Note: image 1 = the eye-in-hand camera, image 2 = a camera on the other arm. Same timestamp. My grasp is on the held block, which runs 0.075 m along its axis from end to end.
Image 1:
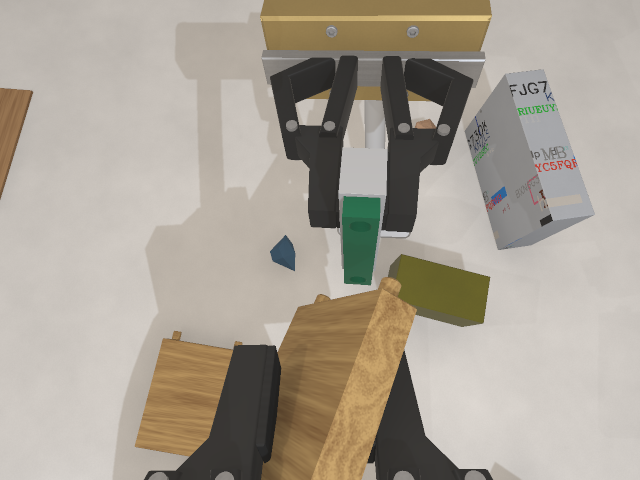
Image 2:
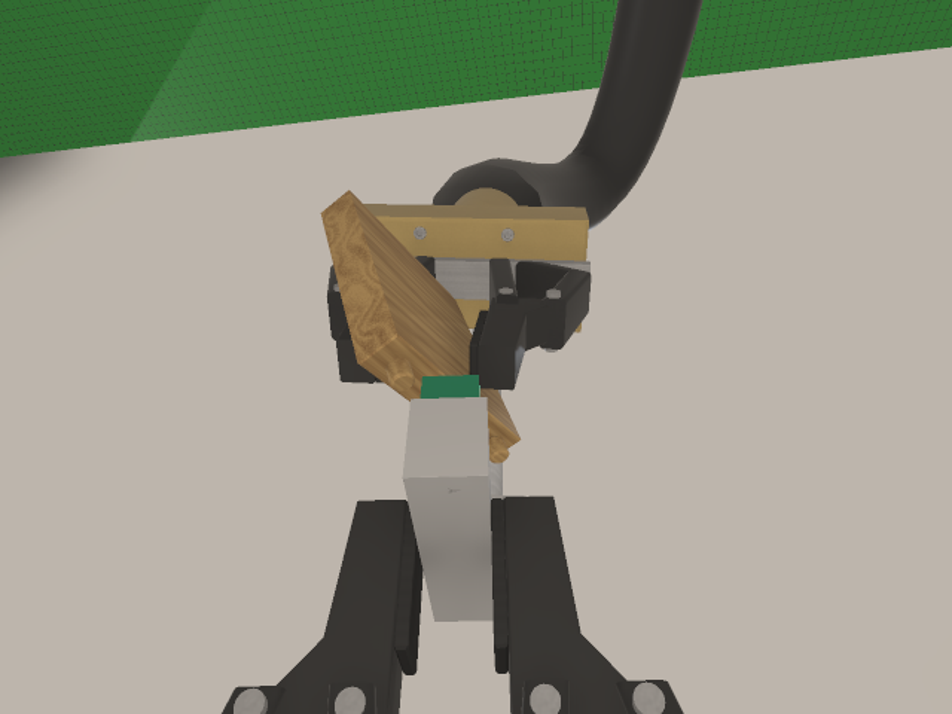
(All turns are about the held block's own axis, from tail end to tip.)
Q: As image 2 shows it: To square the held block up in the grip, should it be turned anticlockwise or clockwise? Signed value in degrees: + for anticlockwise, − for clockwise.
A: -31
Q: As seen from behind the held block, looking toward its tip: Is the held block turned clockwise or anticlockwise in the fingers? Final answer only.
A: clockwise
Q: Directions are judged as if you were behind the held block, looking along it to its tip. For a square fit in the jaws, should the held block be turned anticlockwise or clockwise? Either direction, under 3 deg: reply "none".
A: anticlockwise
